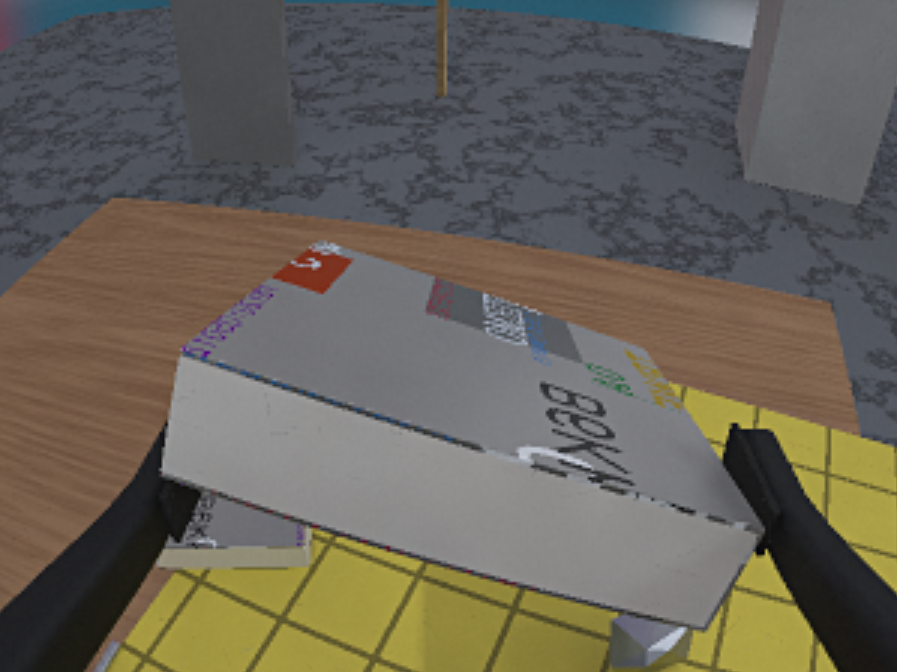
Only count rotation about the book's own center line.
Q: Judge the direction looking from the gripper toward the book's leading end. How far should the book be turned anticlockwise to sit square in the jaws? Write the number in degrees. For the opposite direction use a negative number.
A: 17.3
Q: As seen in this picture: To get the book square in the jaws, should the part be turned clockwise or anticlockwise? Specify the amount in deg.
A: anticlockwise, 17.3°
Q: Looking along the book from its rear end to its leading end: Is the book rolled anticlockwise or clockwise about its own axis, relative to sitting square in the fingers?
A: clockwise
